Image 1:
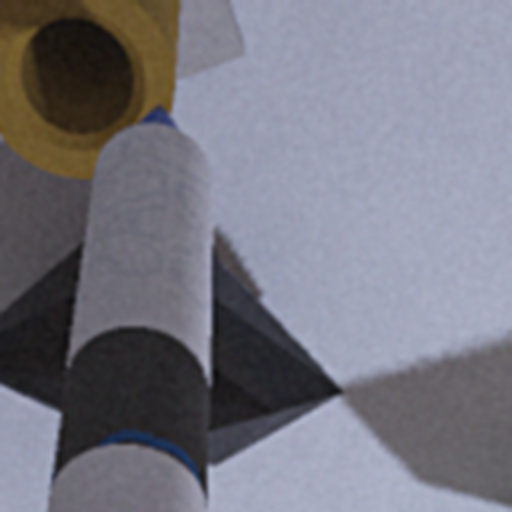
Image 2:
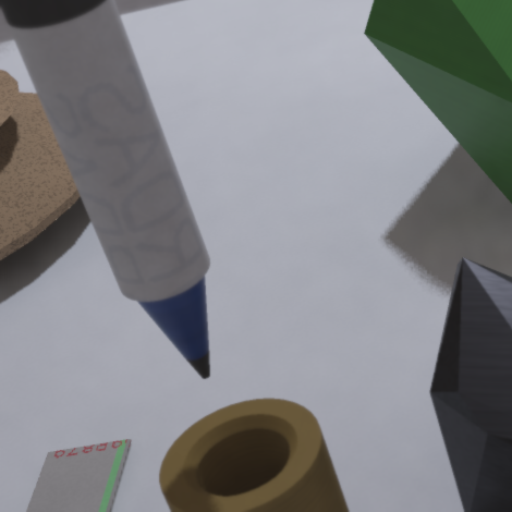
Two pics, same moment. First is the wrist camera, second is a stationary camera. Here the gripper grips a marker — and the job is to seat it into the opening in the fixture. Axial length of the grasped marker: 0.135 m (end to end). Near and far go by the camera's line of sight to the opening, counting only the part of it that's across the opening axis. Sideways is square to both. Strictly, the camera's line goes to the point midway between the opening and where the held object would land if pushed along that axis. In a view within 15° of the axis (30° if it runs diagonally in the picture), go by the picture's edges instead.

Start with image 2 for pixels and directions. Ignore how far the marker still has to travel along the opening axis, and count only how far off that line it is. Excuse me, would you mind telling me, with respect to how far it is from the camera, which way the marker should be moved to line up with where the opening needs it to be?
Nearer the camera
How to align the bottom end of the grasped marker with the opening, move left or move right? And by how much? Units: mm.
0.5 mm right
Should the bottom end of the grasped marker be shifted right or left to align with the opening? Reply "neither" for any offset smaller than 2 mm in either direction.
neither
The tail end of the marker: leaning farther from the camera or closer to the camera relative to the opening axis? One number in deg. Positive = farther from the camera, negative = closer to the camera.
0
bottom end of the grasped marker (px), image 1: (159, 109)
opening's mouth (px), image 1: (76, 82)
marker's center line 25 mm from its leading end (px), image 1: (152, 195)
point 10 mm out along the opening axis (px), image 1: (71, 112)
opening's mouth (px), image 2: (240, 454)
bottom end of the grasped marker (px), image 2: (206, 376)
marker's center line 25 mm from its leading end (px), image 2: (158, 256)
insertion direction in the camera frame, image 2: [0.17, 0.82, 0.54]
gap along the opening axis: 8.9 mm
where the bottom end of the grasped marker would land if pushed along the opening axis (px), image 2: (221, 415)
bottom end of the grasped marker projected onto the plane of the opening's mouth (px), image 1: (161, 82)
